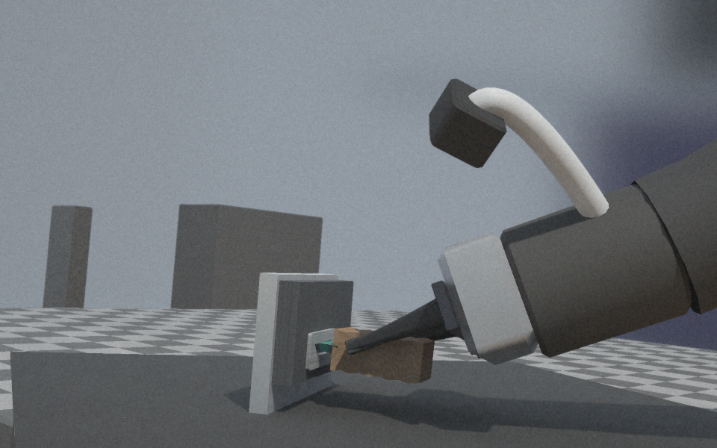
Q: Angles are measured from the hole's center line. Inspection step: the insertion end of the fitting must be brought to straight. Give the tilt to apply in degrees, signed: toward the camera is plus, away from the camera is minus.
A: 4°
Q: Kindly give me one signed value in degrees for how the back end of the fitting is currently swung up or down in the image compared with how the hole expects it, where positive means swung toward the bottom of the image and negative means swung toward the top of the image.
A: +3°
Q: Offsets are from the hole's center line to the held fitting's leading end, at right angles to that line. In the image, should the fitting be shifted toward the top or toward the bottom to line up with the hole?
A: Toward the bottom
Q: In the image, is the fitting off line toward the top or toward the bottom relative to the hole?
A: Toward the top
